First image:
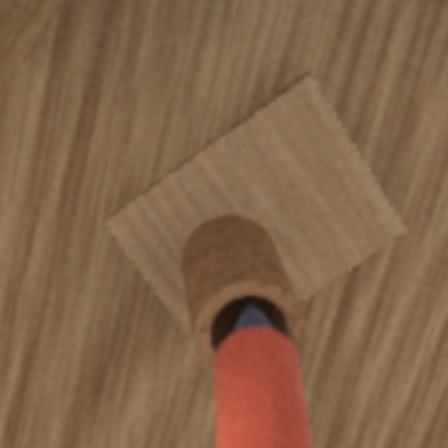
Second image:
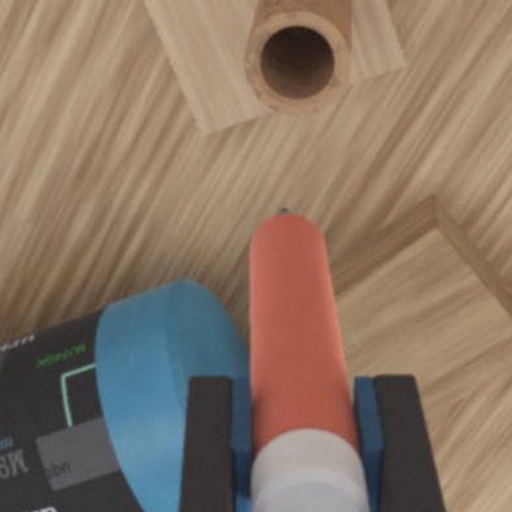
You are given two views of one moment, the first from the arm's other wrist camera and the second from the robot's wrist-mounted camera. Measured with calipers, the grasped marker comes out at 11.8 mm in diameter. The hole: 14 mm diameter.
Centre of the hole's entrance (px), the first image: (250, 336)
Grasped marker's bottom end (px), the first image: (250, 306)
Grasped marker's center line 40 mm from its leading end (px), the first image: (263, 443)
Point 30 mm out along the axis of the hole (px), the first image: (268, 400)
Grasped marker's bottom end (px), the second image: (284, 211)
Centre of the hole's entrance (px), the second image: (296, 64)
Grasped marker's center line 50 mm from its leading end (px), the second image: (294, 329)
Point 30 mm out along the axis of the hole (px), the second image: (288, 122)
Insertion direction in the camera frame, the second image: [0.06, -0.54, 0.84]
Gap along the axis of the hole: 30.5 mm
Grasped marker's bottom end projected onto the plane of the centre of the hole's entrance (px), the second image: (292, 144)
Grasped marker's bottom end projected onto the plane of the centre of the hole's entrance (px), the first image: (233, 249)
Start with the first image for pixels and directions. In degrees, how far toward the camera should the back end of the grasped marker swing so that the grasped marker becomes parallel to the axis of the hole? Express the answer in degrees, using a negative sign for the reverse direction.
+6
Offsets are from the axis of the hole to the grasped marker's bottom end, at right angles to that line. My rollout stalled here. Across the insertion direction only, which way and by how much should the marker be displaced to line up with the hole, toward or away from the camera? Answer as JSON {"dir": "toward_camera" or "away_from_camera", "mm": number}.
{"dir": "away_from_camera", "mm": 15.6}
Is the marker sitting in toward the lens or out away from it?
in
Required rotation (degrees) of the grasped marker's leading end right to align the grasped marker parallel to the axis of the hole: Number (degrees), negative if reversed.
-5
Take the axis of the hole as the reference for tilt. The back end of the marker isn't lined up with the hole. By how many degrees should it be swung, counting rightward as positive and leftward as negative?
+5°
